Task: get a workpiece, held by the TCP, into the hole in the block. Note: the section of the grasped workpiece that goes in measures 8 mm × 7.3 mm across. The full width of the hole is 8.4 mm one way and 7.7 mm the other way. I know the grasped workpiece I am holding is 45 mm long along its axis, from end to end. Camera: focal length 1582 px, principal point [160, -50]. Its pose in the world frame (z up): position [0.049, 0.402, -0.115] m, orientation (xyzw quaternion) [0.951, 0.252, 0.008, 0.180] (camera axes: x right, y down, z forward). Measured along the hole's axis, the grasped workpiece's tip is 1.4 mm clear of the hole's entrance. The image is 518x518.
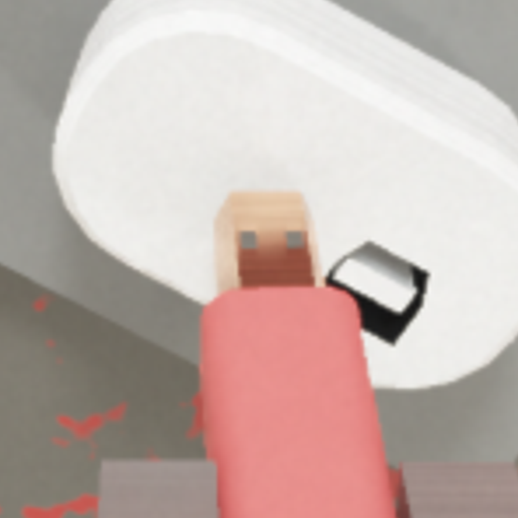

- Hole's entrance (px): [375, 290]
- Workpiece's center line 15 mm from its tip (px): [281, 367]
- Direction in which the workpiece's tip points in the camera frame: [-0.04, -0.56, 0.83]
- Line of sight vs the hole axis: 32°
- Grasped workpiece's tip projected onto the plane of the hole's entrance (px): [263, 213]
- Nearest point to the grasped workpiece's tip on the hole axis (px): [375, 299]
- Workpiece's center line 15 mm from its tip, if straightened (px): [259, 328]
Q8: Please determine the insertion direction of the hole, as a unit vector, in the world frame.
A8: [0.00, 0.00, -1.00]
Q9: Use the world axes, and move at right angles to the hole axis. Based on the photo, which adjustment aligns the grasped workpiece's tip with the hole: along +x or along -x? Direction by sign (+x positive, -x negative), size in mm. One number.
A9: 11.5
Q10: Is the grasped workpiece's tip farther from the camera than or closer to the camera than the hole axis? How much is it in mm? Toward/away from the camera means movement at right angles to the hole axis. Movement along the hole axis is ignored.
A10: 7.4 mm closer
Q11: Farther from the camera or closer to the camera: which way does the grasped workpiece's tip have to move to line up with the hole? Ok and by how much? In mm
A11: 7.4 mm farther
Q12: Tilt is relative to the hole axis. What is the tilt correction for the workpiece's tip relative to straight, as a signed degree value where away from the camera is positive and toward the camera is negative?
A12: +14°
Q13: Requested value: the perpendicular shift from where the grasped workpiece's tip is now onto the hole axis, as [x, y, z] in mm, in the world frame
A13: [11.5, -1.4, 0.0]
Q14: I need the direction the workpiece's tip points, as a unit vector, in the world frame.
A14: [-0.21, 0.16, -0.97]
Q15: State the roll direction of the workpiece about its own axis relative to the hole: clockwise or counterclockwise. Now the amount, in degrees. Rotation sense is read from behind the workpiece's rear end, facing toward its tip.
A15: 28° counterclockwise
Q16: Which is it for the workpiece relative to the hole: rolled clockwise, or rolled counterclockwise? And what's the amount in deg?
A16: 28° counterclockwise
